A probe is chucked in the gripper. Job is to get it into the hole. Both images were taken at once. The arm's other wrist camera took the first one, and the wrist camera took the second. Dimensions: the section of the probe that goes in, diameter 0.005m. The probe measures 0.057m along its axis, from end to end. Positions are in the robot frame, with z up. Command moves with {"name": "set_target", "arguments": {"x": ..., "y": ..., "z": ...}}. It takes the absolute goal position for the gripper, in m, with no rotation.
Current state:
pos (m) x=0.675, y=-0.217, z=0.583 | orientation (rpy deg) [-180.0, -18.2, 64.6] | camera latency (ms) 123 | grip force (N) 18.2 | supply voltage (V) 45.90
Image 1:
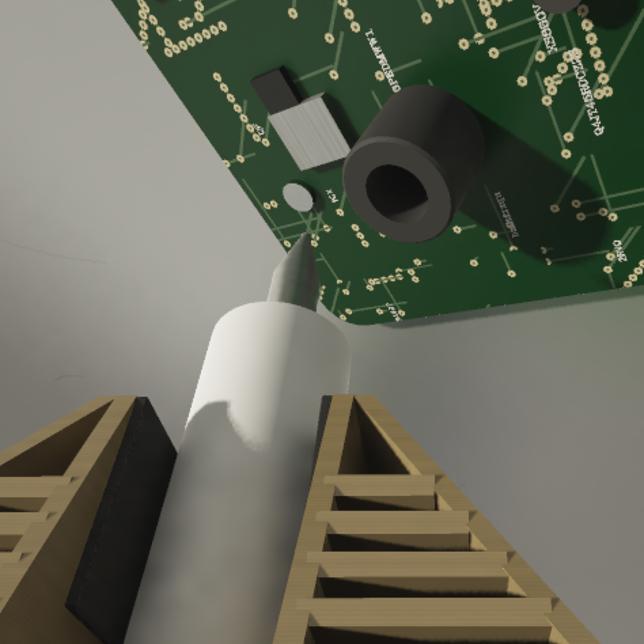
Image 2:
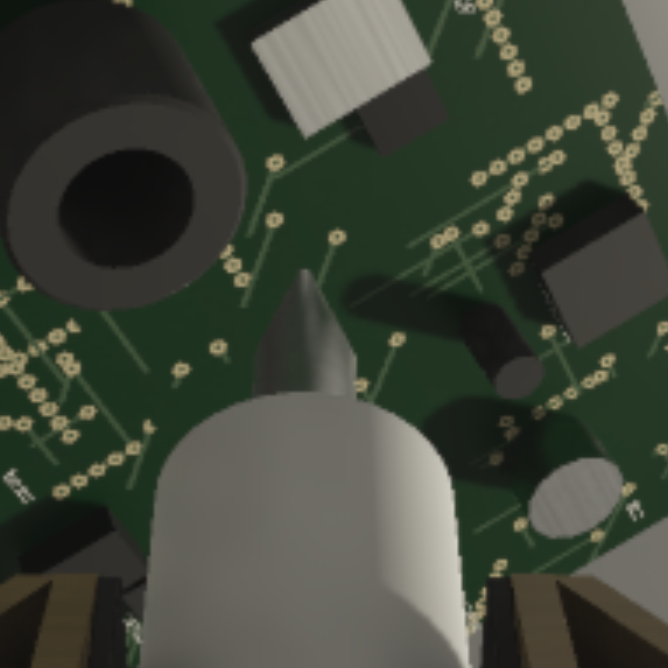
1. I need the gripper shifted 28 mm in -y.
{"name": "set_target", "arguments": {"x": 0.675, "y": -0.245, "z": 0.583}}

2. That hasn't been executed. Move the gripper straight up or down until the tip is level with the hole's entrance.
{"name": "set_target", "arguments": {"x": 0.675, "y": -0.217, "z": 0.574}}
